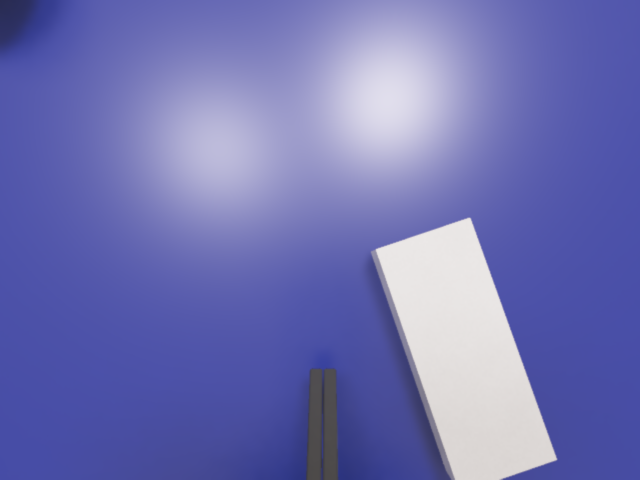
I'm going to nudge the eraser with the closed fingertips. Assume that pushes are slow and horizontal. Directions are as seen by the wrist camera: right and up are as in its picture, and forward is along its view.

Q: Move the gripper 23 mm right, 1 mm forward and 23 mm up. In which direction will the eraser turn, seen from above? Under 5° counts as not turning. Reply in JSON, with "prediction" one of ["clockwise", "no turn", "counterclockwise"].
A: {"prediction": "clockwise"}

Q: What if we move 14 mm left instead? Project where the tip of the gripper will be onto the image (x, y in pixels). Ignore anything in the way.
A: (264, 379)

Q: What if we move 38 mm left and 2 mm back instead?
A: (163, 382)

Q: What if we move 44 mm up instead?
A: (322, 199)
